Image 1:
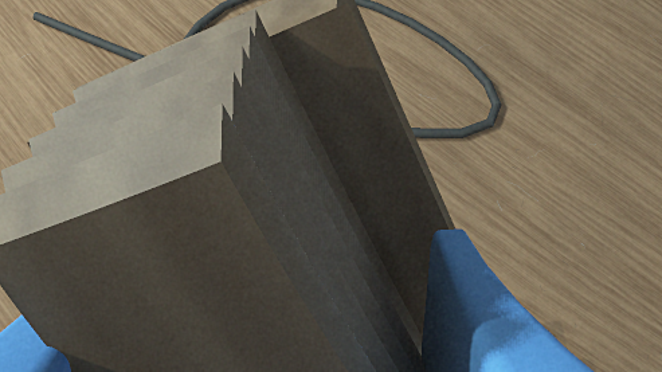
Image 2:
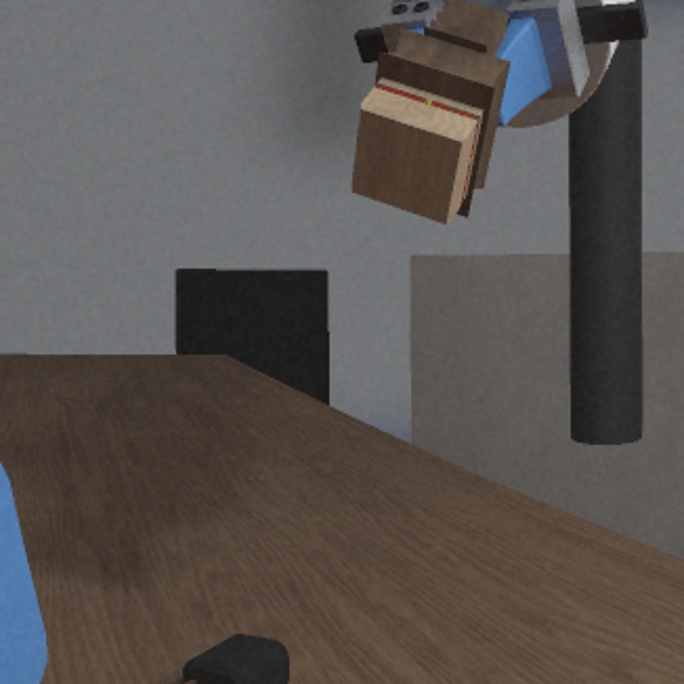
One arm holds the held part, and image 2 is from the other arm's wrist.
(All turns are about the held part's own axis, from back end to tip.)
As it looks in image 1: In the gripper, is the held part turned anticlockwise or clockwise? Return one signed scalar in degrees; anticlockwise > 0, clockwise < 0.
24.3
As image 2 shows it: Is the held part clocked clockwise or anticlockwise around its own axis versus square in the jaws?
Clockwise
